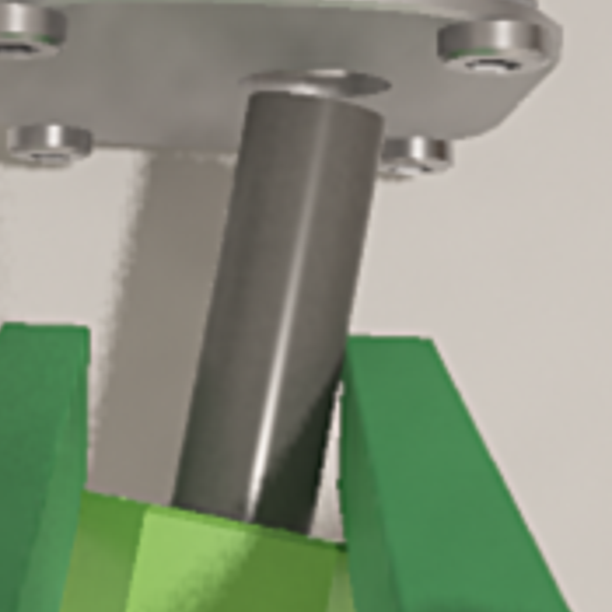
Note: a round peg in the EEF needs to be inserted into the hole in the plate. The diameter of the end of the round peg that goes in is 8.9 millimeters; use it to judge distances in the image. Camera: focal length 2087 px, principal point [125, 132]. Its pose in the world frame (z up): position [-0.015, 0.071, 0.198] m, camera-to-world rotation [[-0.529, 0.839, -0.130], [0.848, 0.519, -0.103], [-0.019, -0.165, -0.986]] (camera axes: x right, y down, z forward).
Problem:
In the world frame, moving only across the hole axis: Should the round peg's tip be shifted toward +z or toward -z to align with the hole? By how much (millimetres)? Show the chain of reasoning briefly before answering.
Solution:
Move to the right ≈ -0.2 mm, along [-0.49, 0.87, 0.07]
Move away from the viewer ≈ 2.9 mm, along [-0.03, 0.06, -1.00]
z: -0.2 × 0.07 + 2.9 × -1.0 = -2.9 mm
Answer: -z, 2.9 mm
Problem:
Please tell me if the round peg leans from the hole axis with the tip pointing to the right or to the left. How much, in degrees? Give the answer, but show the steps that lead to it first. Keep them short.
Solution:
Tip at [317, 109]
30 mm back along its center line: [228, 584]
If it were straight, that would be at [306, 594]
The difference has a component of 78.0 px to the left
At about 16.46 px/mm, that's 78.0 / 16.46 = 4.7 mm
Its rear end leans asin(4.7 / 30) = 9° that way, so its tip points to the right
Answer: right, 9 degrees
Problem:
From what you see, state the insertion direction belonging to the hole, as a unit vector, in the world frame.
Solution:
[-0.87, -0.50, 0.00]
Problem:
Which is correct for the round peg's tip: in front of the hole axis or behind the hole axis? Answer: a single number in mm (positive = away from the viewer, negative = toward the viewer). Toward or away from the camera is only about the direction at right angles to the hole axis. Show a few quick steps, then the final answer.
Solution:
Tip at [317, 109], hole at [314, 84]
Gap along the axis ≈ 2.2 mm
Pushed straight in, it lands at [318, 75]
Its miss has a component of 8.8 px toward the viewer
Scale that way ≈ 2.99 px/mm
Offset = 8.8 / 2.99 = 2.9 mm
Answer: -2.9
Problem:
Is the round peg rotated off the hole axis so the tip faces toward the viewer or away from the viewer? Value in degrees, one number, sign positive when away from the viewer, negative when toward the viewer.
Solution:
1
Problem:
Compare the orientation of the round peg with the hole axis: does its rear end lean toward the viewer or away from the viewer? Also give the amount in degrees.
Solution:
toward, 1 degree
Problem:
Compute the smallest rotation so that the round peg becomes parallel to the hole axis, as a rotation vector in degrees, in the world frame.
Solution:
[0, 0, 9]
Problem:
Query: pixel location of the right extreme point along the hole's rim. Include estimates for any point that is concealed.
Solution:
[391, 86]
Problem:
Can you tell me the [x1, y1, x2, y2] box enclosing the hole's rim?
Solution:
[238, 69, 391, 98]
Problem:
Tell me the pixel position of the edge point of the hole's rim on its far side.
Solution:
[314, 98]
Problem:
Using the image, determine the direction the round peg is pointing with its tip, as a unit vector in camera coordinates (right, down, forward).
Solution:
[0.20, -0.97, 0.16]
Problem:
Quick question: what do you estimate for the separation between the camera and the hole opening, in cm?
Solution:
13.6 cm
